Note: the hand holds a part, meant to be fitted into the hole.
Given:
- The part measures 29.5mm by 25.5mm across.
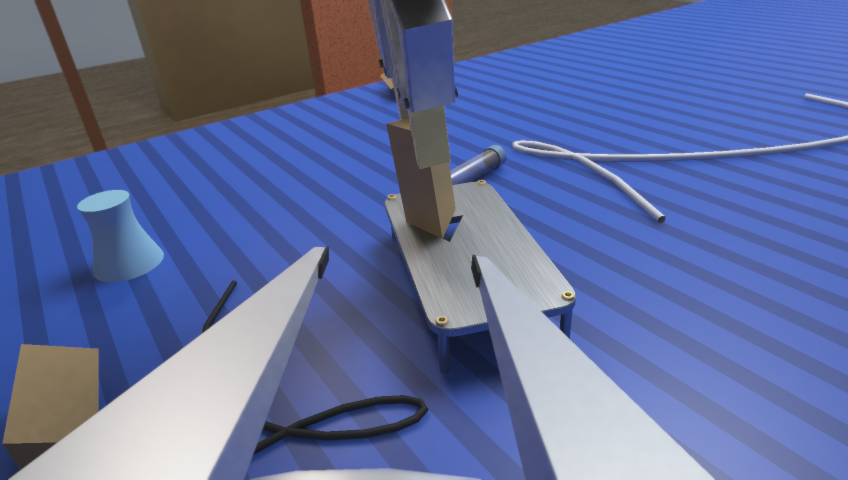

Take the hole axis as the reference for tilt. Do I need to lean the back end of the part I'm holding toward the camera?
No.
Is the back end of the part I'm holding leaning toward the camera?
Yes.
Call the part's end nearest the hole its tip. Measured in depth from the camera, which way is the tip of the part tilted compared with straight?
Away from the camera
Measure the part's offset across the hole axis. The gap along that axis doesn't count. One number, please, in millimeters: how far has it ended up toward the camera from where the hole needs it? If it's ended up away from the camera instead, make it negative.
-2 mm
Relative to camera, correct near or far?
Near
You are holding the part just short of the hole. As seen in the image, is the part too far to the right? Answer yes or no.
No
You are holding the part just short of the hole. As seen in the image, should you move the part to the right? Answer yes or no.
Yes
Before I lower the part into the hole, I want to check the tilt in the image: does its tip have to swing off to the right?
No
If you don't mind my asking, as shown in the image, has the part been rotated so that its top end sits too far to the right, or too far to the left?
Its top end sits 5.1° too far to the left.
